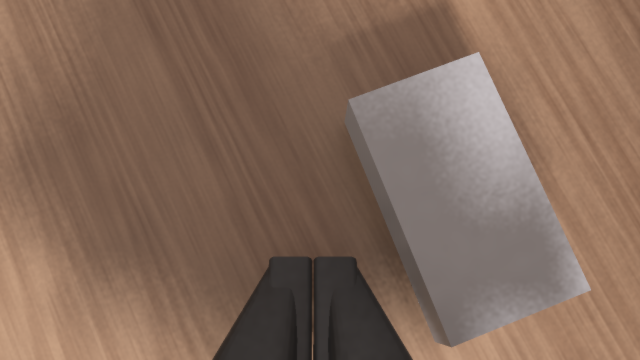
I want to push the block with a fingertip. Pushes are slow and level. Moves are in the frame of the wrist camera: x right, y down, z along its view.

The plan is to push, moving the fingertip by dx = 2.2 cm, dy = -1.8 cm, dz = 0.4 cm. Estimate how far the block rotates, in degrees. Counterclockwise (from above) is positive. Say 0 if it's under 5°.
-8
